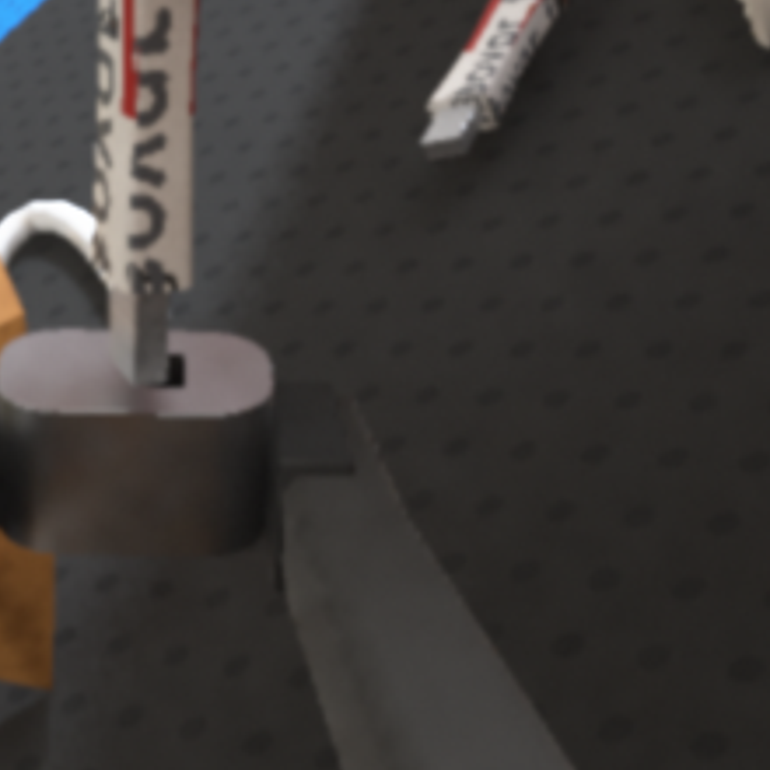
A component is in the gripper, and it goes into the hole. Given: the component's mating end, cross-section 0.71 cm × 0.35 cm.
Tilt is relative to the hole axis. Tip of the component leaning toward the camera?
Yes

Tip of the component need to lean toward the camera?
No

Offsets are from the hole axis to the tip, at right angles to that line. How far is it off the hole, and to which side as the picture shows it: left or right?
2.8 mm to the left

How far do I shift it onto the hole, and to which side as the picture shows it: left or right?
2.8 mm to the right

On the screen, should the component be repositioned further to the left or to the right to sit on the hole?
It should be repositioned further to the right.

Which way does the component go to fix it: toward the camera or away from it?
Away from the camera, 3.6 mm.

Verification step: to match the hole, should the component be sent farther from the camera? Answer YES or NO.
YES

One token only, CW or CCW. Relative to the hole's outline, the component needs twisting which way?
CW

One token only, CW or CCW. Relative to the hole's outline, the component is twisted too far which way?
CCW
